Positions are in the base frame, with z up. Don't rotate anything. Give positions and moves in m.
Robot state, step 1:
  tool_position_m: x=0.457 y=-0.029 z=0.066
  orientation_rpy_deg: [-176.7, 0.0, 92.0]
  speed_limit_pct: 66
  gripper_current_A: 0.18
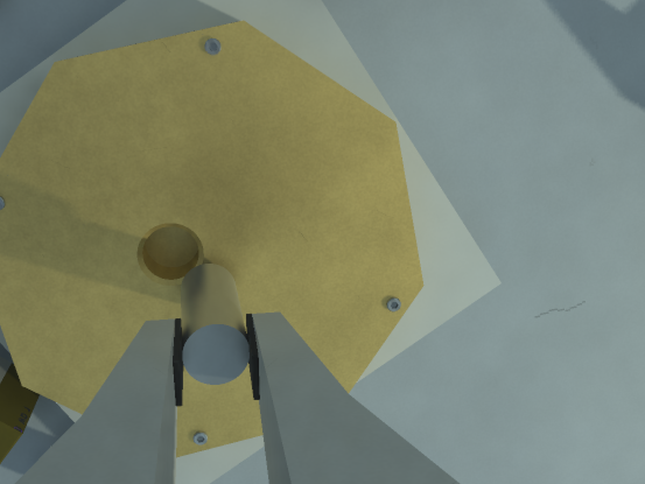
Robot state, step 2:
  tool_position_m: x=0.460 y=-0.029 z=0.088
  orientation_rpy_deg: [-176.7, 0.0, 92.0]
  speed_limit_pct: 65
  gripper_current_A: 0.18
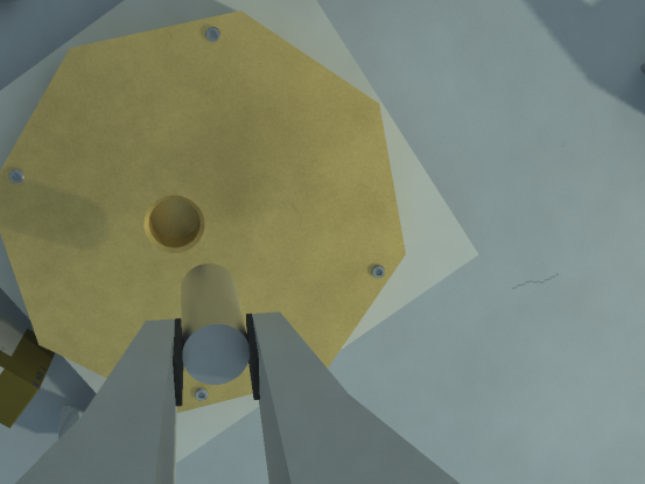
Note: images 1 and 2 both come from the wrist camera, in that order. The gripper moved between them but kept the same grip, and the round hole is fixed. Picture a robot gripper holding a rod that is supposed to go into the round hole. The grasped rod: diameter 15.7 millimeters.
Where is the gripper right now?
x=0.460 y=-0.029 z=0.088
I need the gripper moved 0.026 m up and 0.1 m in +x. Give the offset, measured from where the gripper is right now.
x=0.100 y=0.000 z=0.026
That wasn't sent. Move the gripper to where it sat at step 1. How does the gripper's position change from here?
x=-0.003 y=0.000 z=-0.022
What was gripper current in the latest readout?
0.18 A
